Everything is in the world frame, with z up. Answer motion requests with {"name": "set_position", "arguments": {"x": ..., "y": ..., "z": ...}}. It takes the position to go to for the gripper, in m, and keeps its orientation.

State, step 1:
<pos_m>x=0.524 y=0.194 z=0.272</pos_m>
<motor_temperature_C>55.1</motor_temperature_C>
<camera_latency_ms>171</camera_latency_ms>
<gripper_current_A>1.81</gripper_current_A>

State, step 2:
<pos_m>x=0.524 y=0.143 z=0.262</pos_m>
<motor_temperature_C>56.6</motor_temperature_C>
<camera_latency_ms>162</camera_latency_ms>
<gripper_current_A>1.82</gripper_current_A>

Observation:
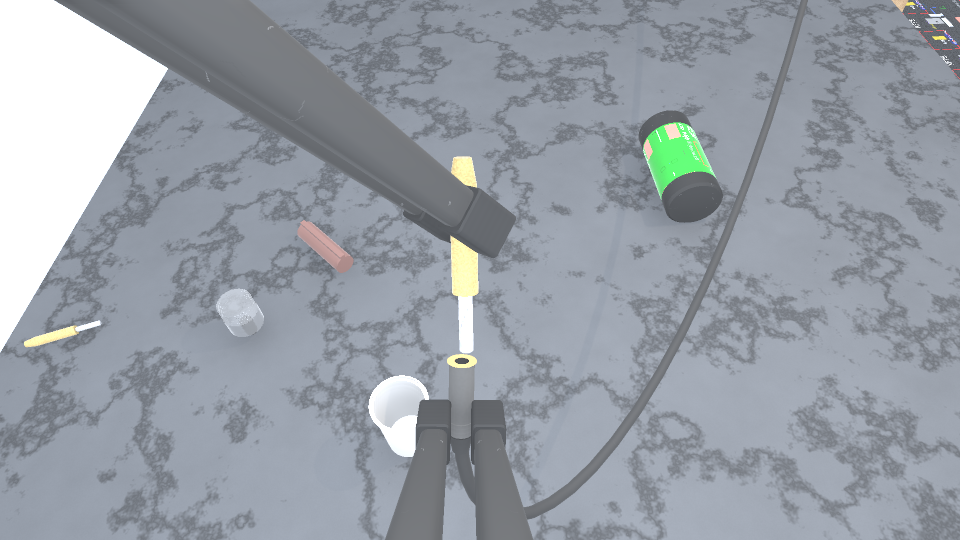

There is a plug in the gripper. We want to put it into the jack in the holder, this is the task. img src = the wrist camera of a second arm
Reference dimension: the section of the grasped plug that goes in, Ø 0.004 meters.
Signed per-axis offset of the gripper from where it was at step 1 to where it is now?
x=0.000 y=-0.051 z=-0.010

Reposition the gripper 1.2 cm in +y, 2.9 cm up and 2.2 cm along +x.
{"name": "set_position", "arguments": {"x": 0.546, "y": 0.155, "z": 0.291}}
